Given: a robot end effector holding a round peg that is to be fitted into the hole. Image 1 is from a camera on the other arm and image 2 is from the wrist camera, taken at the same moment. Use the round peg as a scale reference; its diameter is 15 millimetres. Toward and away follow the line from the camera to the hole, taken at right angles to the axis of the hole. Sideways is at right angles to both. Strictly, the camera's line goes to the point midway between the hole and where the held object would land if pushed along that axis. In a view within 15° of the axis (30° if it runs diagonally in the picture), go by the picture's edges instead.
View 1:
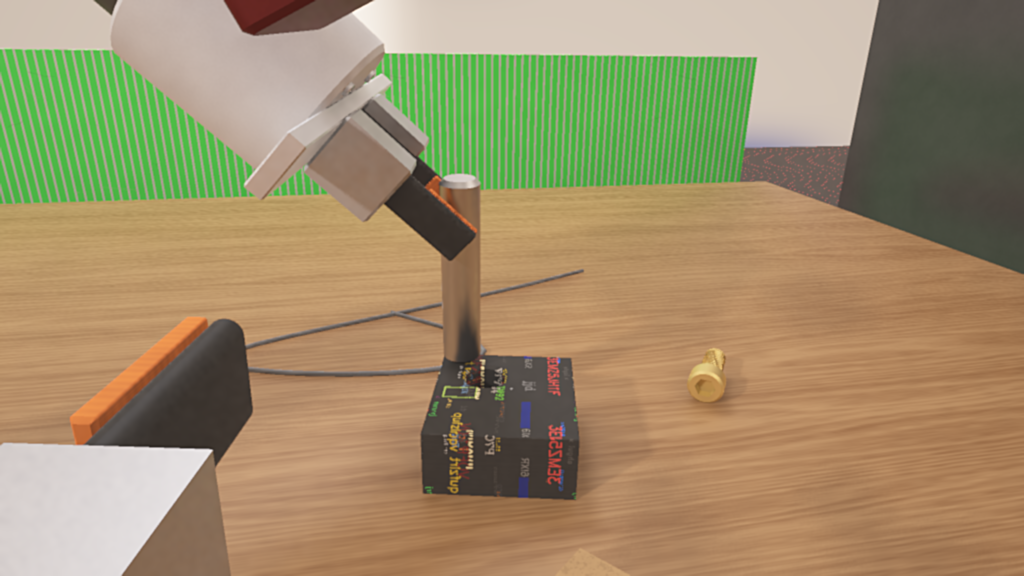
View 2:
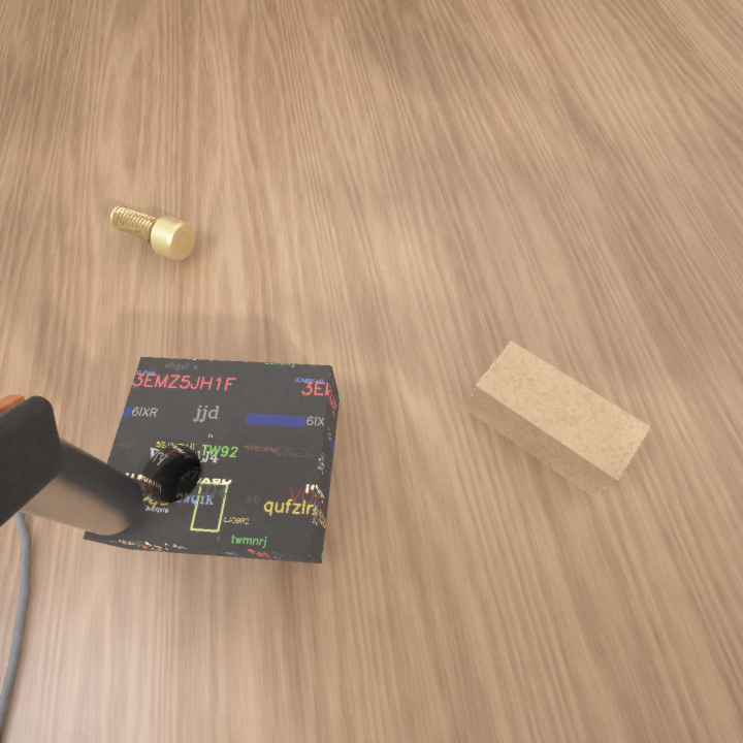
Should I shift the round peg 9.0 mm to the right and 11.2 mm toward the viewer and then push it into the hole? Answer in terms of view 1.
No. Swing the round peg's rear end 3° away from the viewer, pivoting on its tip. Then make that move, and slide it straight in.
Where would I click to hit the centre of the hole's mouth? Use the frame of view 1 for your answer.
(485, 376)
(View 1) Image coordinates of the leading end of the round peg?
(462, 356)
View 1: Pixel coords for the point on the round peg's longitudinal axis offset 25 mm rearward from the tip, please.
(461, 300)
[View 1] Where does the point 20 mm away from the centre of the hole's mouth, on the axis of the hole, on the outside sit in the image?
(485, 329)
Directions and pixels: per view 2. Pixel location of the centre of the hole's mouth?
(169, 472)
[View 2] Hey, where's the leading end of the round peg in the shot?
(116, 505)
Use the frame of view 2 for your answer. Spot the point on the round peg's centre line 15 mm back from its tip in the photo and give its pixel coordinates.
(86, 492)
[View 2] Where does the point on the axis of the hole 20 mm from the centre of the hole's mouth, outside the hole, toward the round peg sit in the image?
(134, 450)
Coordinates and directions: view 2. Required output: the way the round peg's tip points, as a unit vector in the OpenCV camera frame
[-0.02, 0.44, 0.90]
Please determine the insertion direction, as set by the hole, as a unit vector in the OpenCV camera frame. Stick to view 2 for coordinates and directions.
[0.04, 0.44, 0.90]
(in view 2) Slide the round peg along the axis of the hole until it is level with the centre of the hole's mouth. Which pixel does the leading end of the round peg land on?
(121, 507)
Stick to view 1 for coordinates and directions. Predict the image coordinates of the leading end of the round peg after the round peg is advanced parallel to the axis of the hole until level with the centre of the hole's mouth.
(462, 362)
